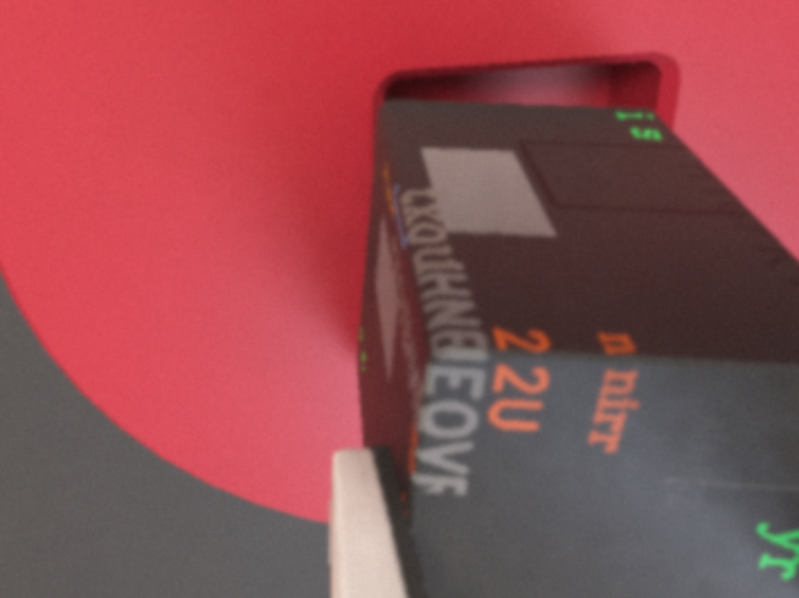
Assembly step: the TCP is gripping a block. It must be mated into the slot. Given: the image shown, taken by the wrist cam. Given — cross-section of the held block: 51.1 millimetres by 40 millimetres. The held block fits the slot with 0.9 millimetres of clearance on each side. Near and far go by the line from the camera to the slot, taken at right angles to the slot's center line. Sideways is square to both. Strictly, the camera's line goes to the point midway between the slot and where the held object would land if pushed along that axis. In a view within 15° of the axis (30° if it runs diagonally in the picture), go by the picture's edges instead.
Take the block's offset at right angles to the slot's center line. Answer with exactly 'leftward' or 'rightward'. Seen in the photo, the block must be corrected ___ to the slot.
rightward
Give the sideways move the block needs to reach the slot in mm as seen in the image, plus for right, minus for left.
+5 mm
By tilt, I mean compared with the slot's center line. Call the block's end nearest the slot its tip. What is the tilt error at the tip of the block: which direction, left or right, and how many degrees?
Right, 5°
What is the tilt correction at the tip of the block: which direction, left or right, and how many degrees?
Left, 5°
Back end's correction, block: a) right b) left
a
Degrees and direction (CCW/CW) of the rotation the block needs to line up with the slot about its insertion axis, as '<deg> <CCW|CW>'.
4 CCW
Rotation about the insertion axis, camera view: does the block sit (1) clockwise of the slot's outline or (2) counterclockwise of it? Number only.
1
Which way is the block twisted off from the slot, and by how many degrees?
Clockwise, 4°
